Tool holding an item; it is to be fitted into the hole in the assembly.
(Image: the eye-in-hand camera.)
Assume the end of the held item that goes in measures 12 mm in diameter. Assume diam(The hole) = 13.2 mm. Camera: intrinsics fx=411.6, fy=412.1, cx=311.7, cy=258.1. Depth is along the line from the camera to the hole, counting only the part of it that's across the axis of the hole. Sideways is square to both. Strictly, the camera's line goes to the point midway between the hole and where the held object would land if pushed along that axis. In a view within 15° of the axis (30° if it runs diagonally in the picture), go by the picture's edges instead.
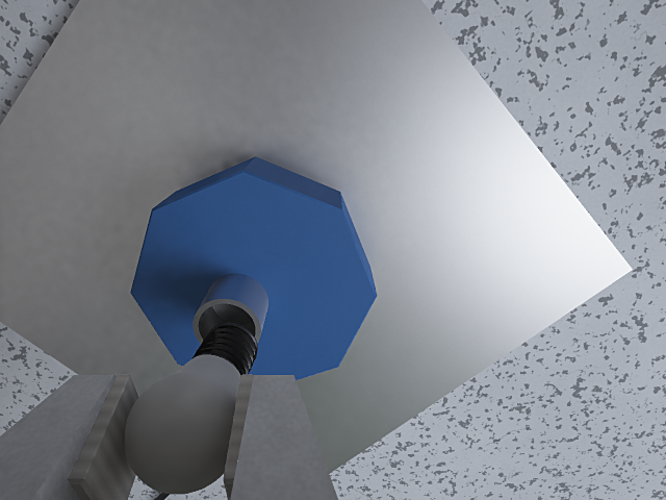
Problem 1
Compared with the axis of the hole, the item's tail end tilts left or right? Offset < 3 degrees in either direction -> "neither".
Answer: Left
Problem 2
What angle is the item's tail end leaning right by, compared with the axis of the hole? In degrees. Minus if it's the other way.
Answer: -6
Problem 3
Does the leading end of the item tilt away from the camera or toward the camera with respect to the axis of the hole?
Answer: Toward
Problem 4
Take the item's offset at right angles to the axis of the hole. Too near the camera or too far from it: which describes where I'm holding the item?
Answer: Too far from it.
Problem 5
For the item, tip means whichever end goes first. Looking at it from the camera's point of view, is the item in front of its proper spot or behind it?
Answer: behind
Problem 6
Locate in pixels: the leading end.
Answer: [233, 343]
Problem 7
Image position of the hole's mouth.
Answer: [227, 328]
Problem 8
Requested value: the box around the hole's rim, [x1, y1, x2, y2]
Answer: [198, 303, 255, 352]
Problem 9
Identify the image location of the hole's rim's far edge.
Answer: [218, 350]
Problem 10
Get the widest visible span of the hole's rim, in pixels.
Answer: 58 px
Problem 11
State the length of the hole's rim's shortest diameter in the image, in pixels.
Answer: 48 px
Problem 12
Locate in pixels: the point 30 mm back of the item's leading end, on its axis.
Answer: [171, 456]
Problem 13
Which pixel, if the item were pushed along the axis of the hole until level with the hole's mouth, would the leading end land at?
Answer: [236, 334]
